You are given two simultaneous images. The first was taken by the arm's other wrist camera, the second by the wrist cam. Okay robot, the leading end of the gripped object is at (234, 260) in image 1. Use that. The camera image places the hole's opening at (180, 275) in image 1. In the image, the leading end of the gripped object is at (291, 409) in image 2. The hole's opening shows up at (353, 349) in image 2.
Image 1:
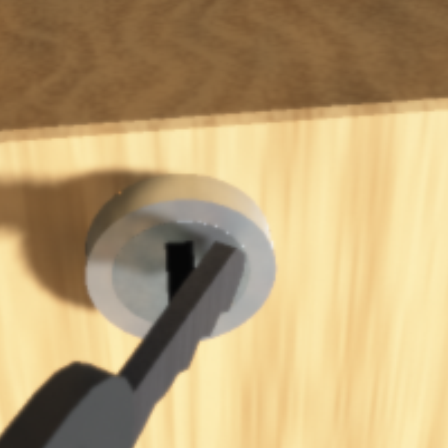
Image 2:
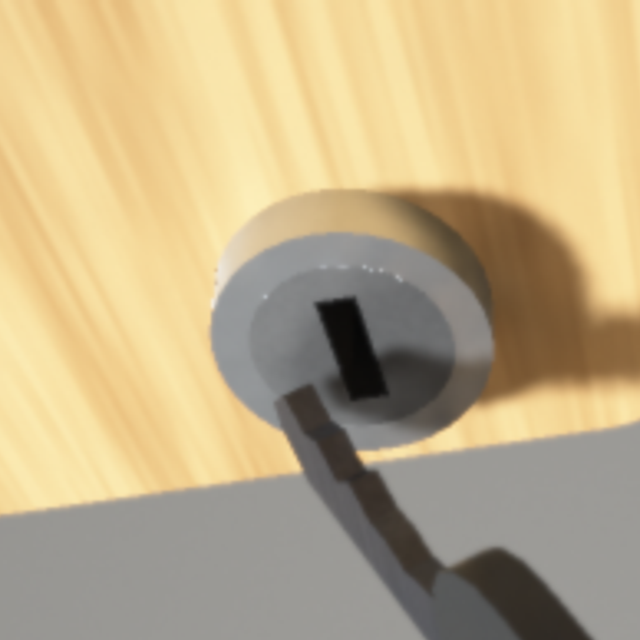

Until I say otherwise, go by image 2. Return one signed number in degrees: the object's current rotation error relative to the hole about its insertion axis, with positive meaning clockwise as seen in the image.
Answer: 5
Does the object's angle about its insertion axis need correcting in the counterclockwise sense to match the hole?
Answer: Yes.
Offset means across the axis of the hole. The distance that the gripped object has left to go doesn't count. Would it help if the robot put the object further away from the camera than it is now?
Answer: No
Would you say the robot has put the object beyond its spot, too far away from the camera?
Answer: Yes
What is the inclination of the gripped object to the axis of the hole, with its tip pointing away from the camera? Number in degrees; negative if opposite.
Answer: +9
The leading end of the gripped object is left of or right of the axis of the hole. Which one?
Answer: Left
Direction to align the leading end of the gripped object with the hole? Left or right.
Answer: Right
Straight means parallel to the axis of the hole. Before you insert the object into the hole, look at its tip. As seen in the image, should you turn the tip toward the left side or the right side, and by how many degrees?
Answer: The right side, 28 degrees
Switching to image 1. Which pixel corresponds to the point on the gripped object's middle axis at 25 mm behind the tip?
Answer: (118, 425)
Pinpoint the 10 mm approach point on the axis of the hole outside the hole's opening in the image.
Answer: (188, 342)
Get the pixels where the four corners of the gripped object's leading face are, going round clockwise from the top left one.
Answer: (225, 246), (245, 253), (243, 273), (223, 265)
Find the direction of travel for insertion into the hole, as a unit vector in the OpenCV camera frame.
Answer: [0.01, -0.59, 0.81]
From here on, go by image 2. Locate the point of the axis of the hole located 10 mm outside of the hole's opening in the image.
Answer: (348, 452)
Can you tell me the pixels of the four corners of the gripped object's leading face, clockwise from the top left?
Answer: (273, 402), (301, 389), (308, 415), (281, 428)
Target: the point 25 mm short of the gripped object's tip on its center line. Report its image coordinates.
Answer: (461, 631)
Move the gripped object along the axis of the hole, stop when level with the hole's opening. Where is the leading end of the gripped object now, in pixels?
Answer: (292, 392)
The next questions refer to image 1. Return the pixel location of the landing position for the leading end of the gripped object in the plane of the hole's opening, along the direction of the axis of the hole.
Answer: (232, 249)
